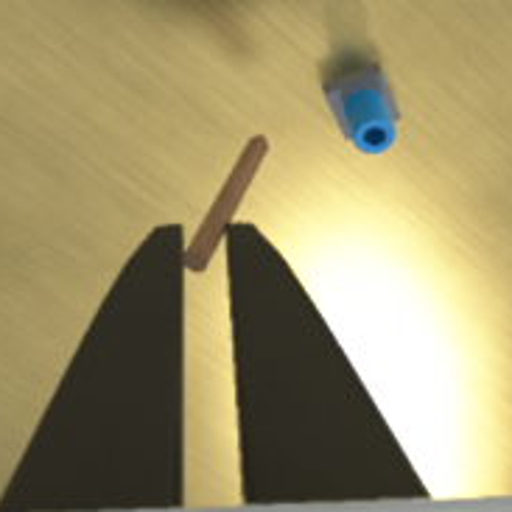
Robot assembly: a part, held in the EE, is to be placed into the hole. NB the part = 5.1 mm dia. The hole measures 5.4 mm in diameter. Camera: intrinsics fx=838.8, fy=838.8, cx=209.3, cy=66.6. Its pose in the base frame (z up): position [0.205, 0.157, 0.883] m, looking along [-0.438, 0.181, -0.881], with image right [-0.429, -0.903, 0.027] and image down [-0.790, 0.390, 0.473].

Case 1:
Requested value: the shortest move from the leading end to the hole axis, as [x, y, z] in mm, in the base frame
[-12.8, -24.1, 0.0]
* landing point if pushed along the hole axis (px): (261, 134)
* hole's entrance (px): (374, 137)

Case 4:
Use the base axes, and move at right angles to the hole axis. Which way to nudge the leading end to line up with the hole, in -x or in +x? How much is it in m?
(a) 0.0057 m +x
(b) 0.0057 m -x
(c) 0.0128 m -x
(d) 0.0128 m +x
c
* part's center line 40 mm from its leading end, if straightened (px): (278, 251)

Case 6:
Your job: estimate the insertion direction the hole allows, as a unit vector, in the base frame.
[0.00, 0.00, -1.00]
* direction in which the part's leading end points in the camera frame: [0.34, -0.45, 0.82]

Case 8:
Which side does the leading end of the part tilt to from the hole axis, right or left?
right

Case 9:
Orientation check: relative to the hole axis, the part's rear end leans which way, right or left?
left
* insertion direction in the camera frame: [-0.03, -0.47, 0.88]
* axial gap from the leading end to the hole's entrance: 0.0017 m

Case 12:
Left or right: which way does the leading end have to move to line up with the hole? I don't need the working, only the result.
right
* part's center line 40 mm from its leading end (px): (203, 245)

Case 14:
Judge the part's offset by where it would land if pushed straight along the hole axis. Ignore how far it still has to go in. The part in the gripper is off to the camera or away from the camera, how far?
To the camera, 8.5 mm.
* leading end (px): (261, 138)
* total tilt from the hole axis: 21 degrees
